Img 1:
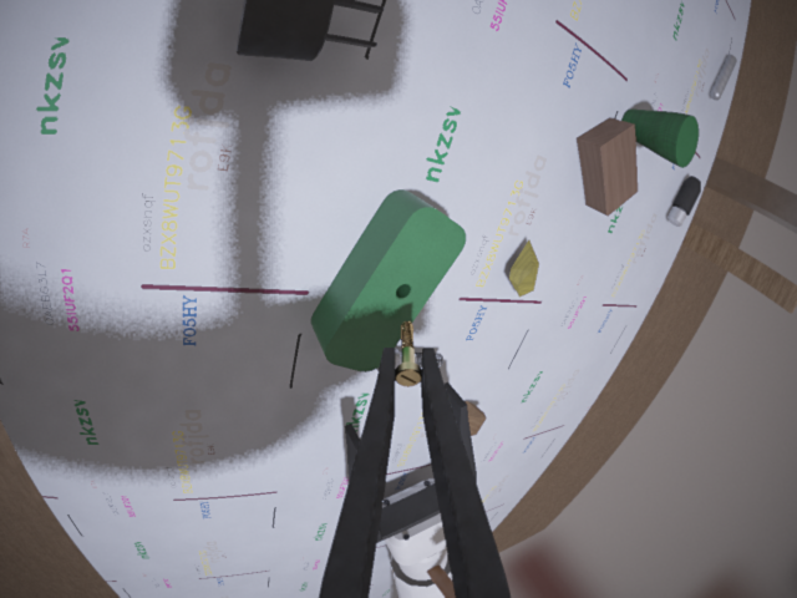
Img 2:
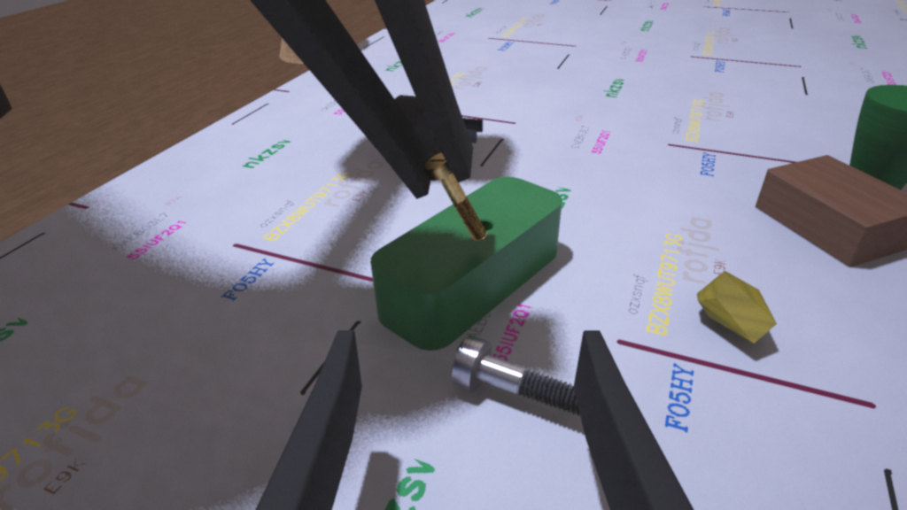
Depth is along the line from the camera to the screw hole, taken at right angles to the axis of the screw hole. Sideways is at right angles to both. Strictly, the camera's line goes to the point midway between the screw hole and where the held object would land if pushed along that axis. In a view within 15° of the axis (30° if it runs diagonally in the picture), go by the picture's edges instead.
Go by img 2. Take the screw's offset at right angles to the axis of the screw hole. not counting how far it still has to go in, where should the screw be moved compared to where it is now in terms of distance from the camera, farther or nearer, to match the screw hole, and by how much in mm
farther, 13.6 mm
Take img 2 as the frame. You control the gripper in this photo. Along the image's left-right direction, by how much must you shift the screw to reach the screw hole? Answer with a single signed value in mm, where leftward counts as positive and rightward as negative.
-1.1 mm
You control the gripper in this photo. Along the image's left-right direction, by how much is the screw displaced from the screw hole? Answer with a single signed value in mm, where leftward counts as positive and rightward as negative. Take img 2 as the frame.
+1.1 mm
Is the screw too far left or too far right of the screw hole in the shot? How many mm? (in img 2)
Left, 1.1 mm
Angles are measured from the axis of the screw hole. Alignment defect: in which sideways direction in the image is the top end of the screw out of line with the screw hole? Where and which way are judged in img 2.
Left
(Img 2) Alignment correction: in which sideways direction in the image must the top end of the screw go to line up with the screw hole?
Right
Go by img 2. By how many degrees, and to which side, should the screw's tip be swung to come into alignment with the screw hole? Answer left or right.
25 degrees, left
